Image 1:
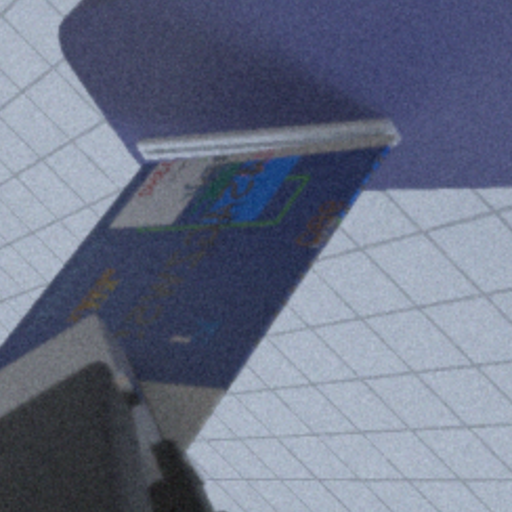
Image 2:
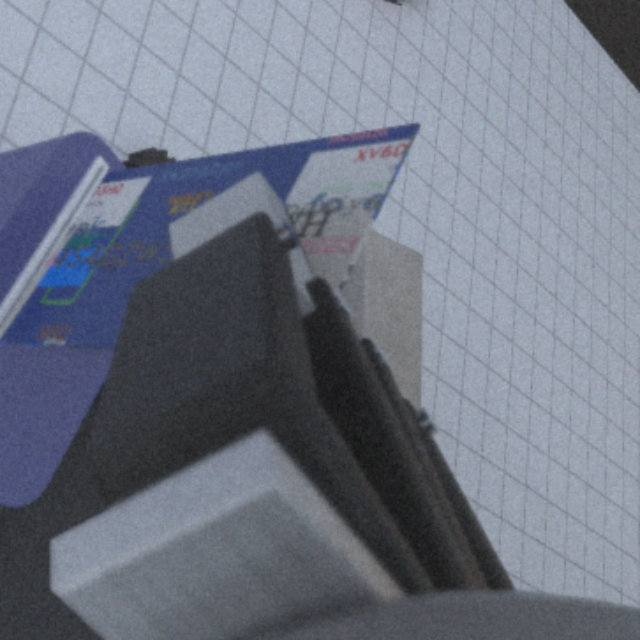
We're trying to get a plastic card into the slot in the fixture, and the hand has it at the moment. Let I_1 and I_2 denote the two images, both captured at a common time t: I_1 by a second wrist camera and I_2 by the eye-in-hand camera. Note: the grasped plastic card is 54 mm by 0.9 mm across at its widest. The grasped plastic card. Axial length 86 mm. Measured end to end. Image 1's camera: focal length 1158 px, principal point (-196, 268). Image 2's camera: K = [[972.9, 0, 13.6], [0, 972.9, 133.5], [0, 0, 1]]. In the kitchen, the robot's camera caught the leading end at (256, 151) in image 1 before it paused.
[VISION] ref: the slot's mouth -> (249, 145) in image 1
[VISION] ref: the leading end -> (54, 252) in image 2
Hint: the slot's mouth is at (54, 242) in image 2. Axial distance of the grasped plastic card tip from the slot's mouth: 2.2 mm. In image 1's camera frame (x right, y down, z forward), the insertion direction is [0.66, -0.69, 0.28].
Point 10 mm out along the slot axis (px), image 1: (218, 182)
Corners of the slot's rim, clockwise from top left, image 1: (147, 150), (373, 133), (377, 139), (150, 154)
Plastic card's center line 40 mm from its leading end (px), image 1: (138, 311)
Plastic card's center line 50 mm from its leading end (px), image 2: (209, 242)
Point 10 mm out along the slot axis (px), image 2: (82, 238)
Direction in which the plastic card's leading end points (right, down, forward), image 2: [-0.58, 0.14, 0.80]
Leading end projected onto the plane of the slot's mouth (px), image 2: (48, 253)
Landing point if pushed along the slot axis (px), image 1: (263, 143)

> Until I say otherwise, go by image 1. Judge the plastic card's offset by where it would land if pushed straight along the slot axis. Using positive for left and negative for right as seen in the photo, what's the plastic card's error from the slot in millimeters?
-1.7 mm

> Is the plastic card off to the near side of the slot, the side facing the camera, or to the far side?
near

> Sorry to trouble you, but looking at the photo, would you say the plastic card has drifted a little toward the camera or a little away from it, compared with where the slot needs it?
toward

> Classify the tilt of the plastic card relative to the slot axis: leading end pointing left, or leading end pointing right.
Left

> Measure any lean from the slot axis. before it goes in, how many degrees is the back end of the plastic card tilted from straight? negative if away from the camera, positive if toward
+3°

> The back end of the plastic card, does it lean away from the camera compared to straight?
No
